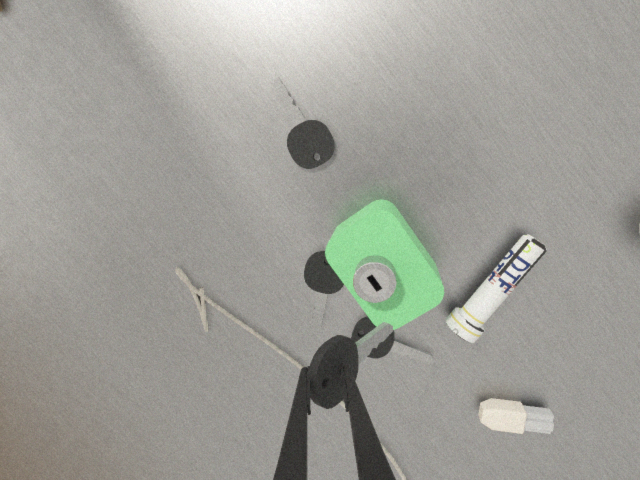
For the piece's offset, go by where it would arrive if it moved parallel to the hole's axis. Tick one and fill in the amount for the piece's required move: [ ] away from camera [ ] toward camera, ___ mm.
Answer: Toward camera, 11.0 mm
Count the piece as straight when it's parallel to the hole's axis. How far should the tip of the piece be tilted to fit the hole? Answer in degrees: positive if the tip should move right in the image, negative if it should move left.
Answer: -31.3°
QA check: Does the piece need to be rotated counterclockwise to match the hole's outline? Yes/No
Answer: Yes
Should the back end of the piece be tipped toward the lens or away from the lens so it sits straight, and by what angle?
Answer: Toward the lens, 5.1°
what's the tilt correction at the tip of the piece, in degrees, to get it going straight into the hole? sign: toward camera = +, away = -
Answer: -5.1°
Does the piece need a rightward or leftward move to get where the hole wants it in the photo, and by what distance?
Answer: Leftward, 7.9 mm
